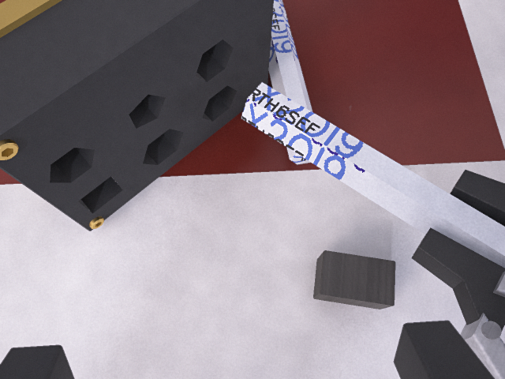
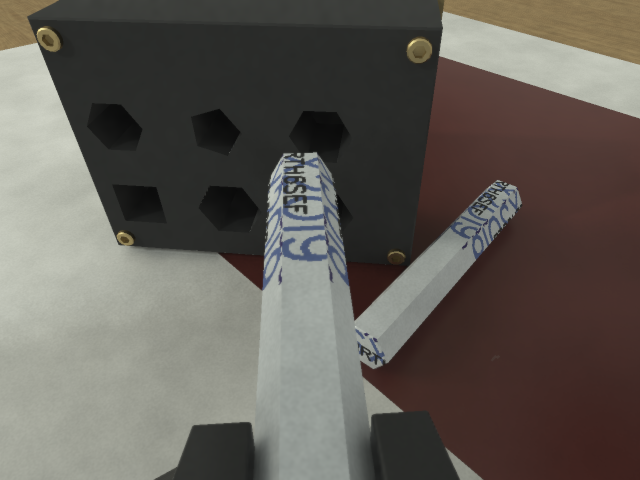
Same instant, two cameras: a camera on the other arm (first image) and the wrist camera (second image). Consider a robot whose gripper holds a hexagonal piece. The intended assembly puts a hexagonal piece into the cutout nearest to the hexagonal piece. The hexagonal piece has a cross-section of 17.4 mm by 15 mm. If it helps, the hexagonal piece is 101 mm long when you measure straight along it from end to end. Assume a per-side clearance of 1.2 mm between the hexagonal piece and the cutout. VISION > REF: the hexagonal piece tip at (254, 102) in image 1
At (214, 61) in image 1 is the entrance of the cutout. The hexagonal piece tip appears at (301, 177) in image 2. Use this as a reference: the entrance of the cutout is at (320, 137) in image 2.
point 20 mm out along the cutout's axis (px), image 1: (248, 92)
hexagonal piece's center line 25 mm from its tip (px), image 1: (309, 135)
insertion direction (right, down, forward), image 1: [-0.68, -0.69, 0.26]
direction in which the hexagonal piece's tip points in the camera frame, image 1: [-0.80, -0.55, 0.24]
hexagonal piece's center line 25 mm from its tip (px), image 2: (303, 234)
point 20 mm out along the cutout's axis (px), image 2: (311, 172)
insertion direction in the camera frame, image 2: [0.11, -0.66, 0.75]
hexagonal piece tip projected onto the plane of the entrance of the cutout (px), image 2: (314, 132)
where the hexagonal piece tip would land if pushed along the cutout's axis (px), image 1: (210, 61)

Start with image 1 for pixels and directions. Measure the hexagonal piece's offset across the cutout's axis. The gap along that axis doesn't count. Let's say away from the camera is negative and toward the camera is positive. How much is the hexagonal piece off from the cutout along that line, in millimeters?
+2.4 mm

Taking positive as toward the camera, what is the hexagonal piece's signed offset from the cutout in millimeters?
+2.4 mm

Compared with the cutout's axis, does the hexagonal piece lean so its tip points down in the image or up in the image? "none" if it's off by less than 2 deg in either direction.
down

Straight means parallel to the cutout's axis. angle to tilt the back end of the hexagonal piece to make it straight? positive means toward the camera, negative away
+3°
